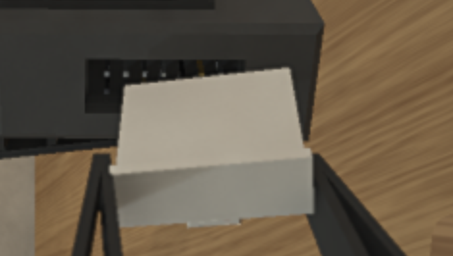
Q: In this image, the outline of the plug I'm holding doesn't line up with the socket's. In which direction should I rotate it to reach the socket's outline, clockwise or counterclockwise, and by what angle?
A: Clockwise, 9°.
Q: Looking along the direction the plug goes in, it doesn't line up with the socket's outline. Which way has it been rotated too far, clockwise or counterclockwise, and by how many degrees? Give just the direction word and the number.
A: counterclockwise 9
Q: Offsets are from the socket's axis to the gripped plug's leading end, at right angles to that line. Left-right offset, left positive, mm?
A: -6 mm
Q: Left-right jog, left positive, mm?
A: 6 mm
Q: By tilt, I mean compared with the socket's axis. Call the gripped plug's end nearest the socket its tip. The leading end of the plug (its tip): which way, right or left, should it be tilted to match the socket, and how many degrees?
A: Left, 4°
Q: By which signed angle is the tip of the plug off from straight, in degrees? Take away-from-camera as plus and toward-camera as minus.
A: -7°
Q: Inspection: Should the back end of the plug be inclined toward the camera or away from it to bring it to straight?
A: The back end should be inclined 7° toward the camera.
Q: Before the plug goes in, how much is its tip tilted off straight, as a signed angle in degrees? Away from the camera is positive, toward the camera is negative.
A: -7°
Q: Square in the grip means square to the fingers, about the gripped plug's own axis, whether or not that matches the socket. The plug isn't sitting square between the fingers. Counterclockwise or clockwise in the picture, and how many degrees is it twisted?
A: Counterclockwise, 11°
